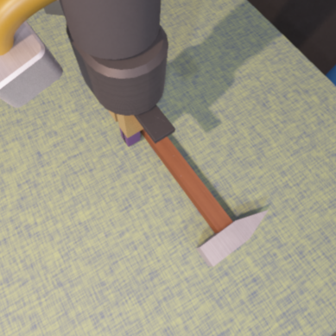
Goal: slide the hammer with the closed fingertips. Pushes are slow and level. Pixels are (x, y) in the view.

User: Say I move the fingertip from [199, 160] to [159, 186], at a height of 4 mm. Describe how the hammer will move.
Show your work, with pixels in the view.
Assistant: In the view, it goes mostly left.
The center of mass is at [221, 227].
The push's line passes above the center of mass.
Pushing left, above the center of mass, turns it counterclockwise.
Answer: It slides, and turns counterclockwise by about 35° (seen from above).
